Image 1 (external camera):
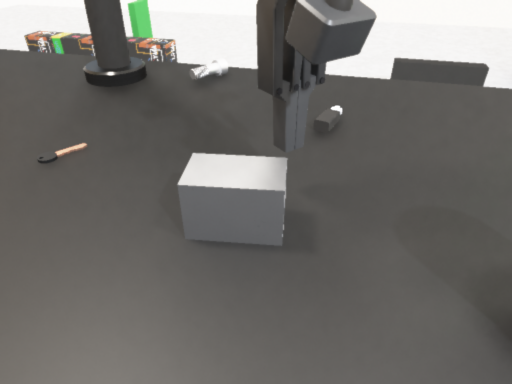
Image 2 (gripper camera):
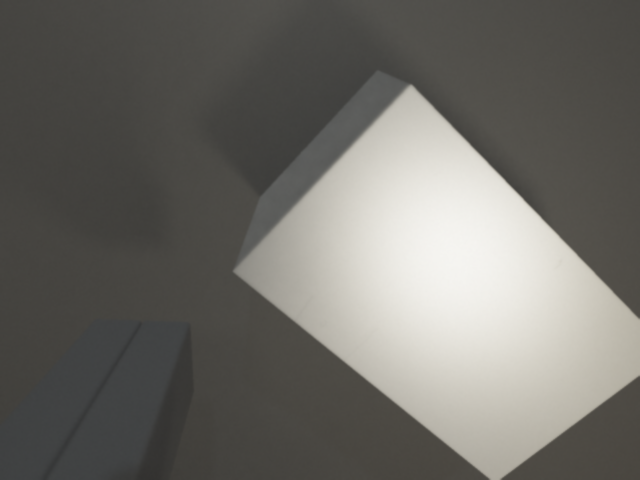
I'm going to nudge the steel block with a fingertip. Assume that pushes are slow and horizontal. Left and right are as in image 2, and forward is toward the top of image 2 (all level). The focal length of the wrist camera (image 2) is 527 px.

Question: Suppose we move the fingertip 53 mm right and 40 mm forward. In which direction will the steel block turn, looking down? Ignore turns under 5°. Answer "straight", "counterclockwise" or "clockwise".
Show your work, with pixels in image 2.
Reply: The push goes from [145, 357] to [420, 159].
In image 2, it goes mostly right.
The center of mass is at [432, 262]. Projected to the push's height, it's at [452, 301].
The push's line passes above the center of mass.
Pushing right, above the center of mass, turns it clockwise.
Answer: clockwise
